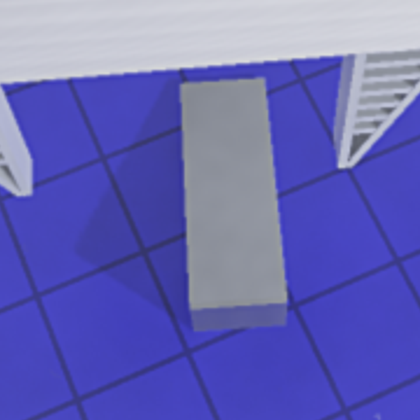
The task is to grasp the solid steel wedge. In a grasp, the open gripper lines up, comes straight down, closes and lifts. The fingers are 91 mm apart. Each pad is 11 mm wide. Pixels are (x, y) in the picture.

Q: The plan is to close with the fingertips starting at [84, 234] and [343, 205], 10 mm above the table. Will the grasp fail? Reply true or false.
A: false
